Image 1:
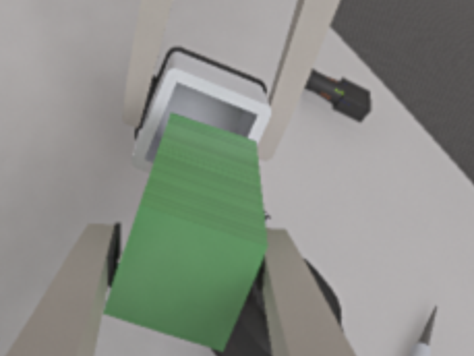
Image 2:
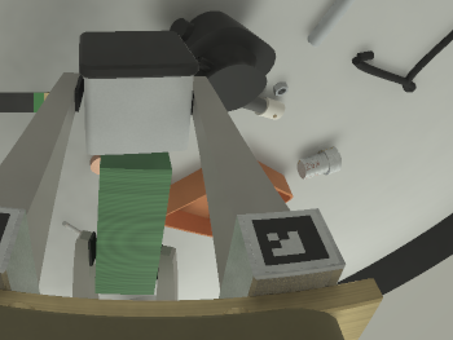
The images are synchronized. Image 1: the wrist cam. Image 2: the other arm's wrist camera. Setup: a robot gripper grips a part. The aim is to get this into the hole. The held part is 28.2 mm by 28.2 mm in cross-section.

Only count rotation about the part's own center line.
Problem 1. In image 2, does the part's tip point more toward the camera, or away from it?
toward
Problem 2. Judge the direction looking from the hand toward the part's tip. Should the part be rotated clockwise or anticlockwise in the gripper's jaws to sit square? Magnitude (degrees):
17° anticlockwise
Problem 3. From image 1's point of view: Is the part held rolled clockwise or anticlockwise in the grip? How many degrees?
17° clockwise
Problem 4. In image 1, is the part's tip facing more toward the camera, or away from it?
away
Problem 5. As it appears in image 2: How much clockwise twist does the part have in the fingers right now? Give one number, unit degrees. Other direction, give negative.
-17
